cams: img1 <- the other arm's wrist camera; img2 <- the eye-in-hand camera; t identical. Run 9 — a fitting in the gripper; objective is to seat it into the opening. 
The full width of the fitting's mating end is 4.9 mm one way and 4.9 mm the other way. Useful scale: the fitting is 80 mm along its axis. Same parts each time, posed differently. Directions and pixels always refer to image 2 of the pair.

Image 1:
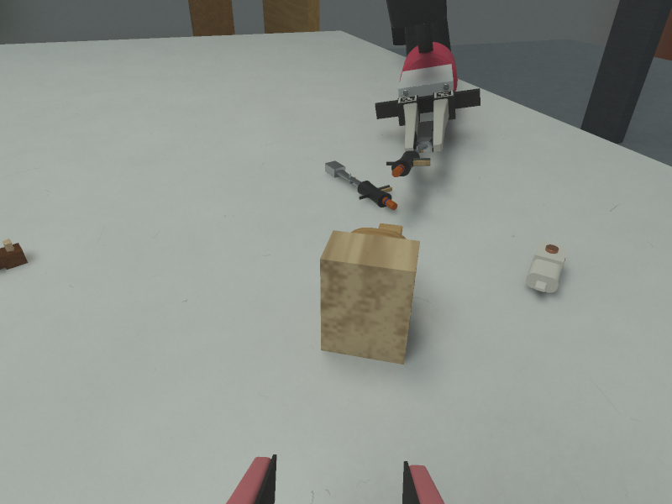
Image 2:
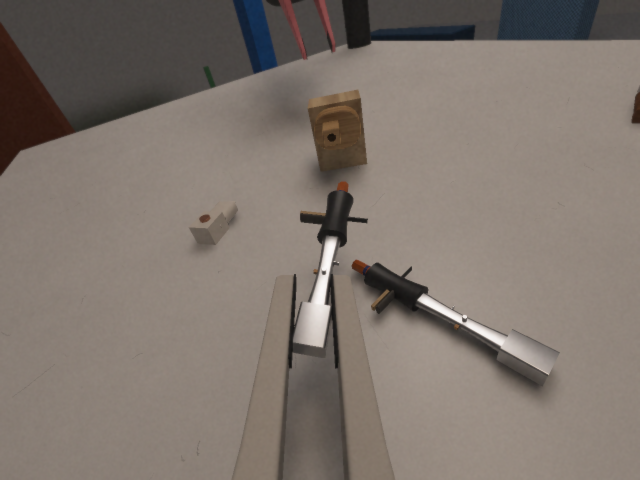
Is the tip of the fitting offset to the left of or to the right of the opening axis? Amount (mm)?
5 mm right

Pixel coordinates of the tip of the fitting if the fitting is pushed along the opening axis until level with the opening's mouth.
(339, 133)

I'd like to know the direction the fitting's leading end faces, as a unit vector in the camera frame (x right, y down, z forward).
[0.19, -0.71, 0.68]

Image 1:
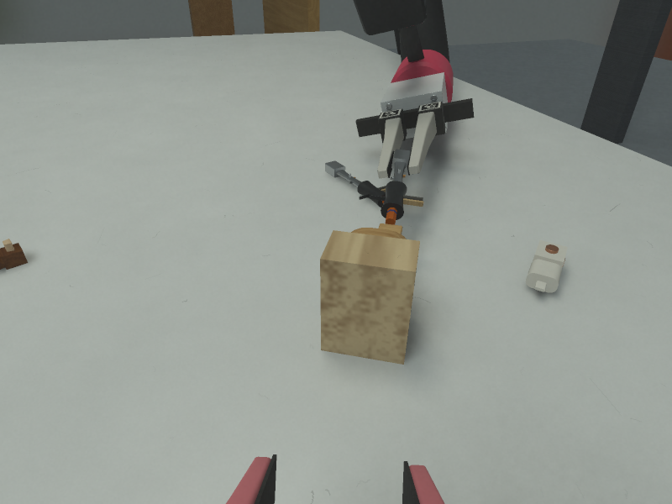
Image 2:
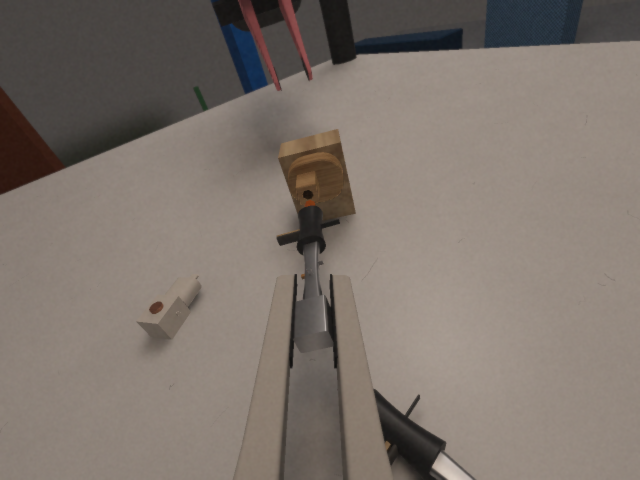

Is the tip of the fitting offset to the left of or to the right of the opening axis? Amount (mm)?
1 mm right

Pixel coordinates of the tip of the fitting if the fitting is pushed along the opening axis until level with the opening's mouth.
(310, 194)

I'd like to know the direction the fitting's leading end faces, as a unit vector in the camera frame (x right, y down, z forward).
[-0.02, -0.56, 0.83]

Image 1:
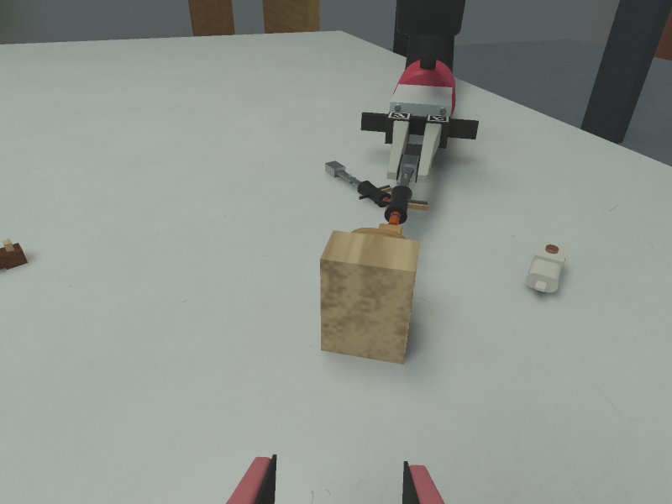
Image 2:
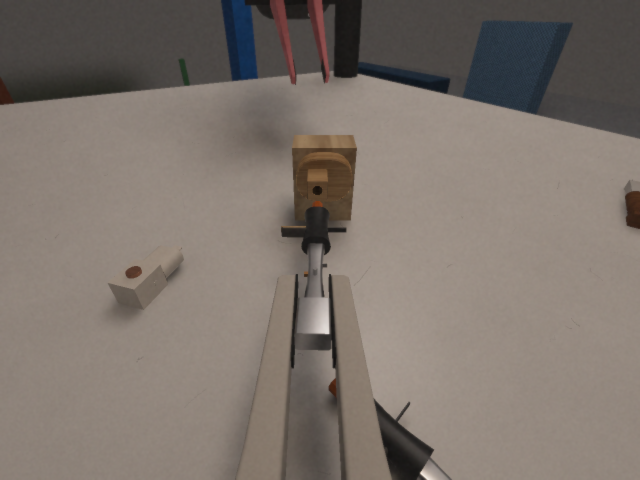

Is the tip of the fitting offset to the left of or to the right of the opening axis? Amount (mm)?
0 mm

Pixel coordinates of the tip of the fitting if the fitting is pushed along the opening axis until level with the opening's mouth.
(317, 194)

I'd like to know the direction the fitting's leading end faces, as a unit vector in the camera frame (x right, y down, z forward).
[0.03, -0.56, 0.83]

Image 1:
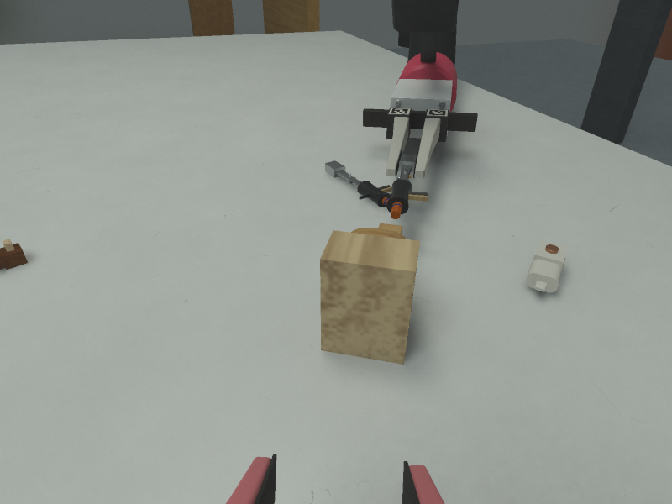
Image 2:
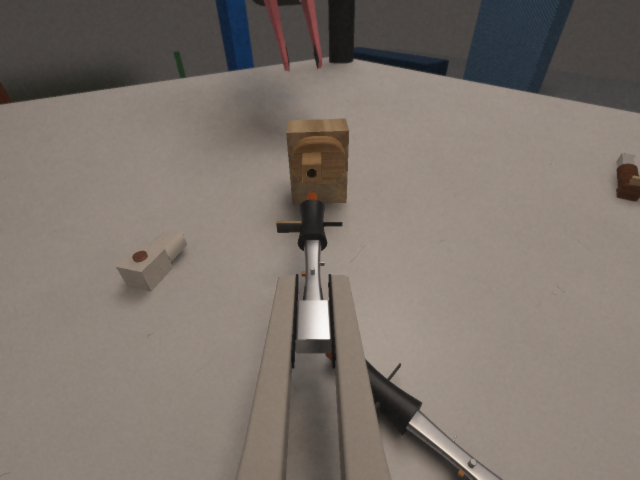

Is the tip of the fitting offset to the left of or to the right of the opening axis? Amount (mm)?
0 mm

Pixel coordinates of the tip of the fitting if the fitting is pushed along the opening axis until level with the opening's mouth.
(311, 175)

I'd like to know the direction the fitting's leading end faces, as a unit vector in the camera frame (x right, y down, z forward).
[-0.01, -0.62, 0.78]
